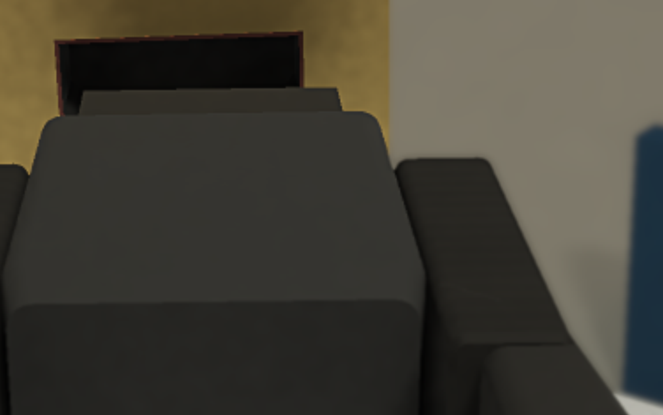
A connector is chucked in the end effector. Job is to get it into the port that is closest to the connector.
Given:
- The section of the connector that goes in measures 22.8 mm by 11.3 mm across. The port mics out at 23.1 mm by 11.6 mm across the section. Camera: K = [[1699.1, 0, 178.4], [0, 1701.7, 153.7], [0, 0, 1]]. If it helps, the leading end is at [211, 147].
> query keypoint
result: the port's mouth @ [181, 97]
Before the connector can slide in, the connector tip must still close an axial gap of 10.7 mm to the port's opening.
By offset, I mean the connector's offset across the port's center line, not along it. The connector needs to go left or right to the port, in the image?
Left

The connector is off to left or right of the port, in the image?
Right

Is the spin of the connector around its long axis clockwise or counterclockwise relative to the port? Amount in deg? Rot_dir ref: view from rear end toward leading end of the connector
clockwise, 1 degree

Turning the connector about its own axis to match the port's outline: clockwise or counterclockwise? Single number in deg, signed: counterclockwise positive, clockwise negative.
1

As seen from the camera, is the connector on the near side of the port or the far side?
far

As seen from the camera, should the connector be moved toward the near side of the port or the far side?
near

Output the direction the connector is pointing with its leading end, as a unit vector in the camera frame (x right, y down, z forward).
[0.01, -0.34, 0.94]

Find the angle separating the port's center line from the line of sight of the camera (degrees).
18 degrees

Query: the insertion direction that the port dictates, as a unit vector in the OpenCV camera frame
[0.01, -0.34, 0.94]

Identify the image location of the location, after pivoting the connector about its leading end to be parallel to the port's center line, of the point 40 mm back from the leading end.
[213, 341]

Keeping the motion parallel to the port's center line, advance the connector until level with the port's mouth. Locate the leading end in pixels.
[210, 111]
